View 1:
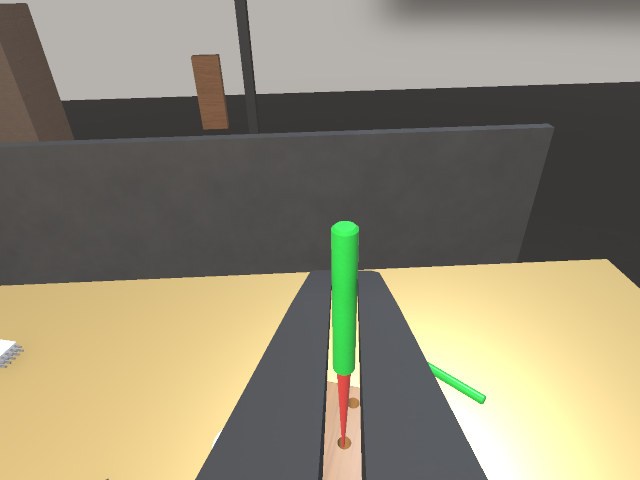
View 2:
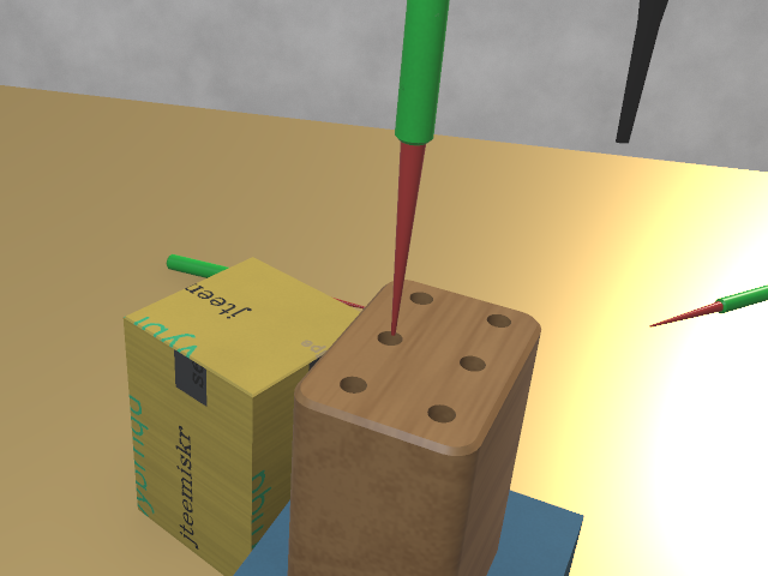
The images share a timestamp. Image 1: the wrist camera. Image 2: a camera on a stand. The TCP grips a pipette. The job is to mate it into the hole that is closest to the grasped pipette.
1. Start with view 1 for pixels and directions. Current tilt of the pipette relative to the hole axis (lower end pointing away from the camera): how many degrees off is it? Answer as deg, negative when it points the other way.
0

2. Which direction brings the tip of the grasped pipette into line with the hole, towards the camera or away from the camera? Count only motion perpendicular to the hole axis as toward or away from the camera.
Away

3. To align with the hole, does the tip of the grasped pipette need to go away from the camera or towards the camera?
Away
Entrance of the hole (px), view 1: (344, 442)
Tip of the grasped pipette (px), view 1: (343, 446)
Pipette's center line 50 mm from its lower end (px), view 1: (343, 368)
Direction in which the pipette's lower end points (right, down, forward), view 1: [0.03, 0.85, 0.53]
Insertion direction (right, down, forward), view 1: [0.02, 0.85, 0.53]
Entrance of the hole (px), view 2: (389, 338)
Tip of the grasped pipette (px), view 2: (393, 334)
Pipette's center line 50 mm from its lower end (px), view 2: (413, 139)
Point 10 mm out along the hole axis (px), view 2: (393, 302)
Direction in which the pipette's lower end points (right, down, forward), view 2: [-0.08, 0.85, 0.52]
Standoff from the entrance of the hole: 0.2 mm
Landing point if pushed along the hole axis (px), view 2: (393, 334)
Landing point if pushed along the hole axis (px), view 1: (343, 446)

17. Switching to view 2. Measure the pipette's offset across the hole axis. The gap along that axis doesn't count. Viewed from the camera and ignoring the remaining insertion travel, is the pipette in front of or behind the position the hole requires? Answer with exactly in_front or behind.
behind

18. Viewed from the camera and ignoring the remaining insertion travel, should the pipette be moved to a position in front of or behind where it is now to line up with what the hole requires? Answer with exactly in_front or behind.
in_front
